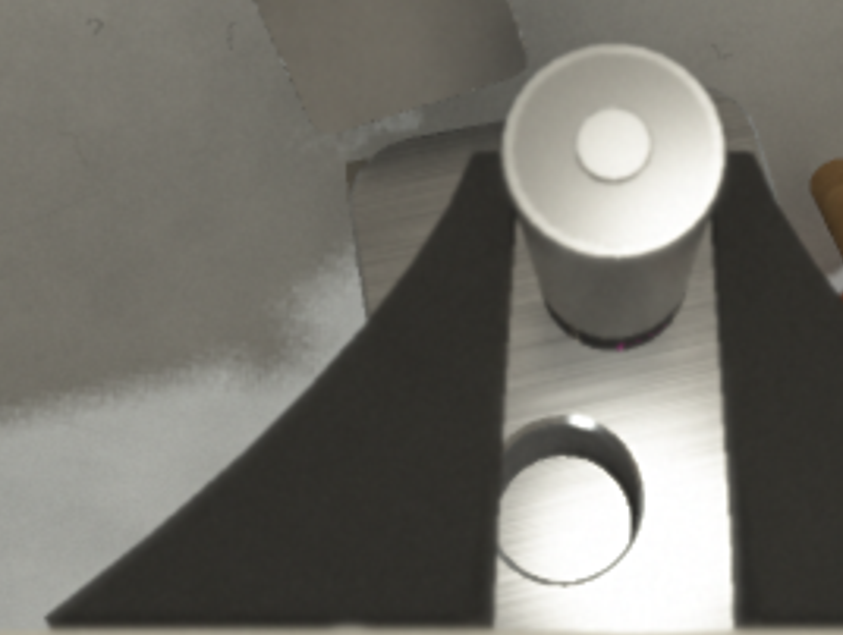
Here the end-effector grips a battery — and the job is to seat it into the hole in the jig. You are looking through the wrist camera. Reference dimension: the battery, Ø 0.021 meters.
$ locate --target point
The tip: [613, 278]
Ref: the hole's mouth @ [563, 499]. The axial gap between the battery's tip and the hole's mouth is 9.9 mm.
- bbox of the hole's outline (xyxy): [486, 422, 639, 579]
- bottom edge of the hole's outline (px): [562, 579]
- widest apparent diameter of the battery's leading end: 146 px
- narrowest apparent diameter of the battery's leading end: 143 px
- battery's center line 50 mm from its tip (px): [613, 196]
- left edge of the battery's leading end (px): [540, 277]
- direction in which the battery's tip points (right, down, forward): [0.00, 0.30, 0.95]
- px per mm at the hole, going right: 7.1
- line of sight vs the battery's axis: 10.1 deg
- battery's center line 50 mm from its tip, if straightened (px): [630, 148]
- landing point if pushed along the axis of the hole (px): [610, 296]

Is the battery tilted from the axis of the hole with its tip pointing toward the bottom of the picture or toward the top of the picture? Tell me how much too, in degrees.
up, 6.4 deg

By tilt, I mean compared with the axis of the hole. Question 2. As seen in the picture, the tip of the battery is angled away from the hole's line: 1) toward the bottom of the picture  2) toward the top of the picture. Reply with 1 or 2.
2

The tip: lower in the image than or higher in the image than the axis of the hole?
higher

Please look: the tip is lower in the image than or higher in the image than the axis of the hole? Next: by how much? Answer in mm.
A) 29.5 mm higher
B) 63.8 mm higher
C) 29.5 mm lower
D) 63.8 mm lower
A

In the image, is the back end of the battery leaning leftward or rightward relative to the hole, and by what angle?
Leftward, 2.1°

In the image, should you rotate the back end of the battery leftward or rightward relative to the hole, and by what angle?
Rightward, 2.1°
